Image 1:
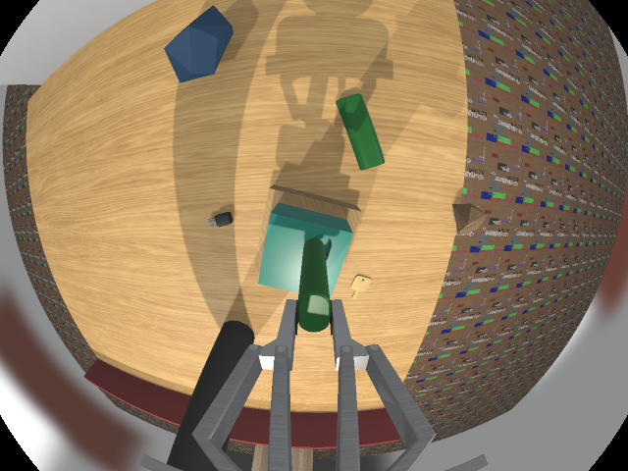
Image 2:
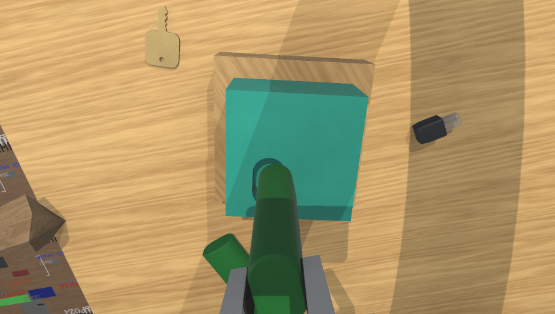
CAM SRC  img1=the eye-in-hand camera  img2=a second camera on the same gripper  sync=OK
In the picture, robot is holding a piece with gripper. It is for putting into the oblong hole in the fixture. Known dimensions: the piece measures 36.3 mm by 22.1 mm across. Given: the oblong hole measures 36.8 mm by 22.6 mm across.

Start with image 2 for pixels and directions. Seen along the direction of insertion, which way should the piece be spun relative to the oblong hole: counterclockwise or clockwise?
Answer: It should be spun clockwise.
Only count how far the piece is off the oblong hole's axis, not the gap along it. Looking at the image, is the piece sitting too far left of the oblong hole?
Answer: No
